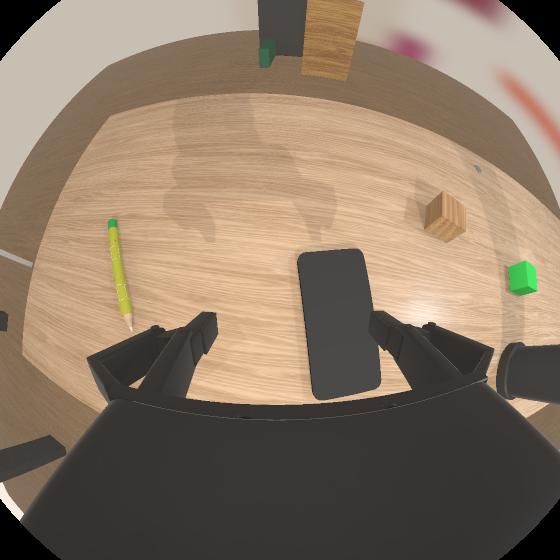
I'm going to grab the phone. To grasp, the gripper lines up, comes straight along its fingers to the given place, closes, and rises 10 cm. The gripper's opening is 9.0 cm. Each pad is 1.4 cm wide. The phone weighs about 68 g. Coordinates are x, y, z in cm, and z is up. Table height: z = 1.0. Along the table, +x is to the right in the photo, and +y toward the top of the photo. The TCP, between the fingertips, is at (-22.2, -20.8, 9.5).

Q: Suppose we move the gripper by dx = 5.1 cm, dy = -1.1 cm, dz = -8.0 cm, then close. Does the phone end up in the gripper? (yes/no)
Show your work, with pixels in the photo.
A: Open fingertips: (294, 338) and (383, 333)
Their height above the table: 0.5 cm
Way in: clear.
The fingers overlap it by 0.7 cm from their tips.
Width at the pads: 7.0 cm
Once gripped, the pads press on it about 5° from head-on.
Weight: about 68 g
Center of mass: (340, 322)
The pads can hold that.
Answer: yes

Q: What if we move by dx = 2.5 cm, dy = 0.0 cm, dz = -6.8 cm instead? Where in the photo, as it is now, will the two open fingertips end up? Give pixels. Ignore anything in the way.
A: (266, 326) and (365, 324)

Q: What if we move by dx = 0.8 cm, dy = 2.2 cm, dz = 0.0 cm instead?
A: (232, 286) and (378, 286)

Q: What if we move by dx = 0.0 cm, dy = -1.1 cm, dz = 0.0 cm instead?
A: (216, 341) and (369, 339)
